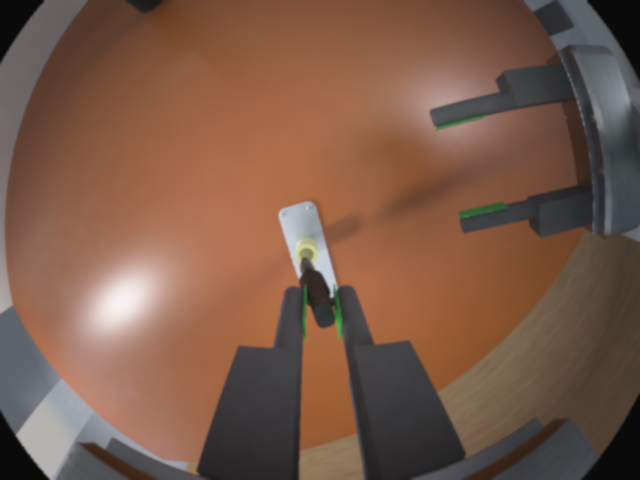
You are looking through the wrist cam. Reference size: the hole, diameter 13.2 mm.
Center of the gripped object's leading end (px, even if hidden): (306, 265)
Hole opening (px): (306, 255)
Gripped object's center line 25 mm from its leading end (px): (310, 278)
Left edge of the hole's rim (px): (299, 254)
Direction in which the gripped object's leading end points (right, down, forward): [-0.17, -0.26, 0.95]

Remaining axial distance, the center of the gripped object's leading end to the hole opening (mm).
Can't tell exactly from this far: probably 2 to 23 mm. A closer look would help.
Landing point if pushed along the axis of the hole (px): (306, 259)
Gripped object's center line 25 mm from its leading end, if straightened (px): (305, 278)
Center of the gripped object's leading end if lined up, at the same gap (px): (306, 260)

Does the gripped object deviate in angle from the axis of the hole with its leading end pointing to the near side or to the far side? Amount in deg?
1° to the far side

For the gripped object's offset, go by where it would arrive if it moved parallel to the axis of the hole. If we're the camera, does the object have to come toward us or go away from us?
toward us

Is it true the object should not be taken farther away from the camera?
Yes

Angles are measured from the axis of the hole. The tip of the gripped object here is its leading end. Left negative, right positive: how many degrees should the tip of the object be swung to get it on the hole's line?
9°
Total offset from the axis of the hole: 5 mm
